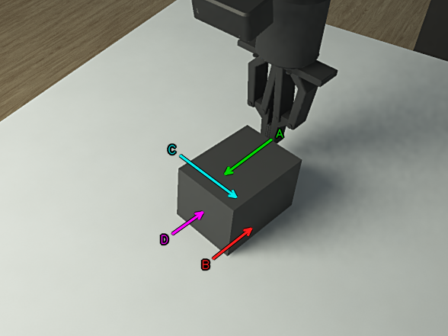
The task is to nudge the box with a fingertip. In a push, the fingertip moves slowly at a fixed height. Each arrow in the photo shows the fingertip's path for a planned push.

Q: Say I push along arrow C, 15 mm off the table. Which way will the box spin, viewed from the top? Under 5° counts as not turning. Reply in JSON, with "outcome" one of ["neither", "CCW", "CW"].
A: {"outcome": "neither"}
